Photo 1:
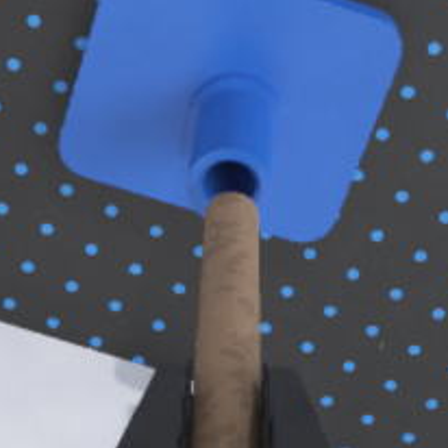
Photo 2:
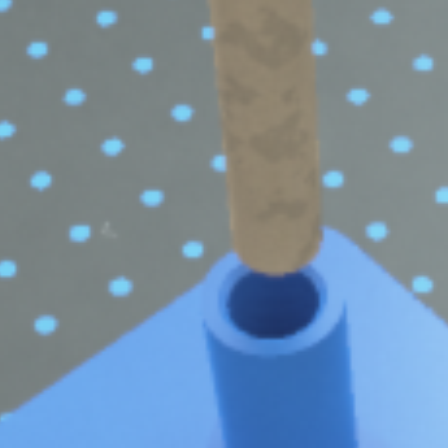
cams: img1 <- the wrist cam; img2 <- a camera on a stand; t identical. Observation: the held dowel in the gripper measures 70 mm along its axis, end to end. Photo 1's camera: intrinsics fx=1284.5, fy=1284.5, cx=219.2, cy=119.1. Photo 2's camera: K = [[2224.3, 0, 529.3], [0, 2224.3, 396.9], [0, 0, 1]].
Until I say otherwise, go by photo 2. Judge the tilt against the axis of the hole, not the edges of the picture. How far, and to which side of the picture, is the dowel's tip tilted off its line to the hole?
2° to the left

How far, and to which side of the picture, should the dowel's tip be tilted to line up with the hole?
2° to the right

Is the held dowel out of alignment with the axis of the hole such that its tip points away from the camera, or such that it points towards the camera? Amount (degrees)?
towards, 1°

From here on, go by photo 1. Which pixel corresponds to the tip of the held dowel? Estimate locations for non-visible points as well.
[231, 216]

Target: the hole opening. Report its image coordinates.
[228, 187]

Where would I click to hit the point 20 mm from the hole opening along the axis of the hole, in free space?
[223, 245]

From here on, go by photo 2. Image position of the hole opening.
[272, 297]

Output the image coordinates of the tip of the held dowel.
[277, 239]

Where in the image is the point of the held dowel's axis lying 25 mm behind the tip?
[264, 53]

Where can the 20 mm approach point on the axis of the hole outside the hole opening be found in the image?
[255, 163]

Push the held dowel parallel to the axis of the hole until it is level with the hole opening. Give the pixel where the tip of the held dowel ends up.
[284, 294]

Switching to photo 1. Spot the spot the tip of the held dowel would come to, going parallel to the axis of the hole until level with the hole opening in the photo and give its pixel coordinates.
[233, 192]
